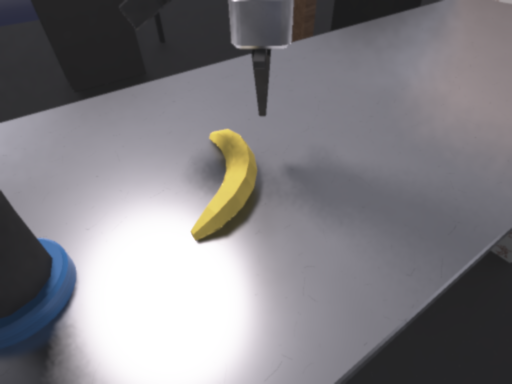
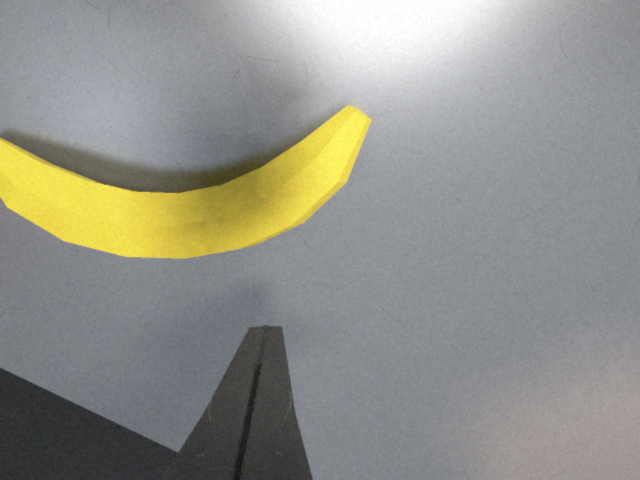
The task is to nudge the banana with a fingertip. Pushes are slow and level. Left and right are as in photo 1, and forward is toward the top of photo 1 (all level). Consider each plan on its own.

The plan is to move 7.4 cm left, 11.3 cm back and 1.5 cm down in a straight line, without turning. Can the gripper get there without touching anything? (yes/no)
yes

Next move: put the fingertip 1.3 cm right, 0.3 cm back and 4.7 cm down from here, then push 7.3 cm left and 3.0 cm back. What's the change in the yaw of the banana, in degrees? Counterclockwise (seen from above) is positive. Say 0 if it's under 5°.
28

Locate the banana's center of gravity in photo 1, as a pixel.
(232, 171)

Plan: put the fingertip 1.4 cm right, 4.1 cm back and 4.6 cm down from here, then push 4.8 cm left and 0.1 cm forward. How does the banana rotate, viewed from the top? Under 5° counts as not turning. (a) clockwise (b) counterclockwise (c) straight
c

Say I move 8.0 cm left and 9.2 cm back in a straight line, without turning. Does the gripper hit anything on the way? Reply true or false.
false
